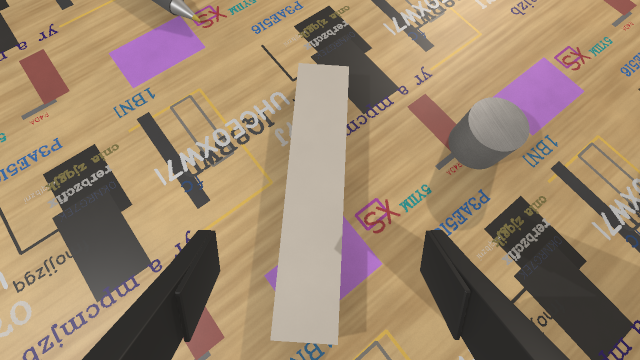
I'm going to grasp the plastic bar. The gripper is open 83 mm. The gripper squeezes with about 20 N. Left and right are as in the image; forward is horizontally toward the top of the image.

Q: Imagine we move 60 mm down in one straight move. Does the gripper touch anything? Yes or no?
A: No
